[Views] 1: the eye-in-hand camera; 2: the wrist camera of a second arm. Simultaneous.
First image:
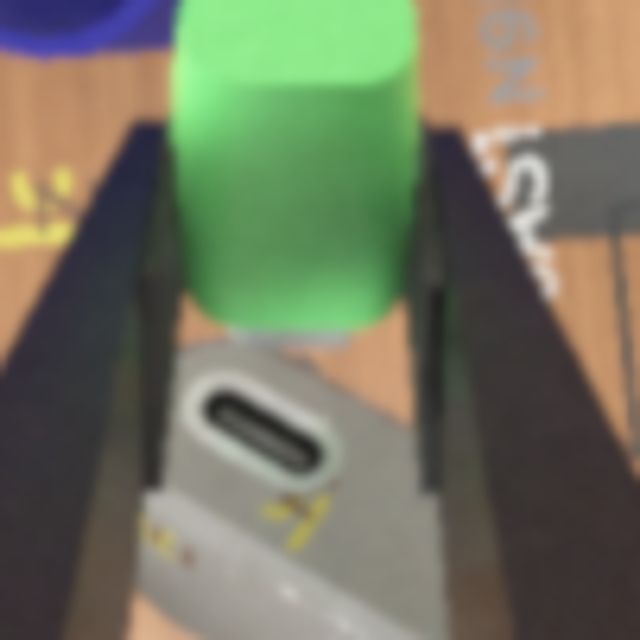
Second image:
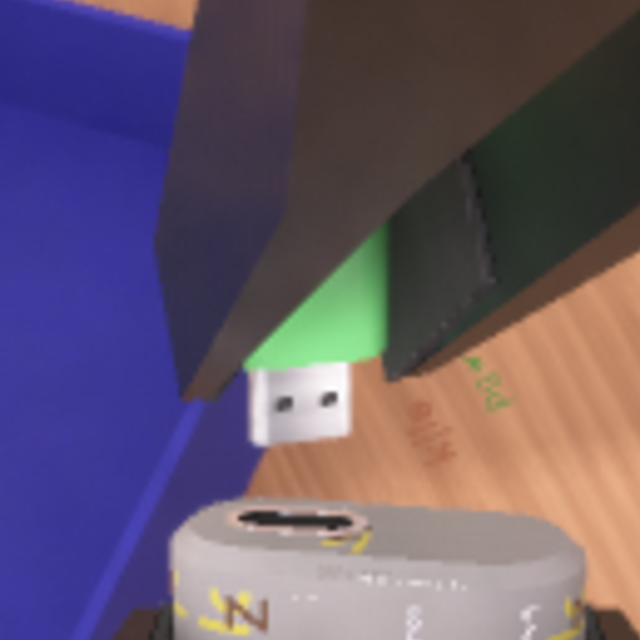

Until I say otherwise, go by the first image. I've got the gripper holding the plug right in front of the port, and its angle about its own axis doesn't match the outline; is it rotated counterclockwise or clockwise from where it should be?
It's rotated 31.9° counterclockwise from where it should be.
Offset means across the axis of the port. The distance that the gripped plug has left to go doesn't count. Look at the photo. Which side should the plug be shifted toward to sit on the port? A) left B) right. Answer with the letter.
A
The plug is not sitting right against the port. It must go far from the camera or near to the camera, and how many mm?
Near to the camera, by 4.1 mm.
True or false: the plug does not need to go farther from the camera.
True
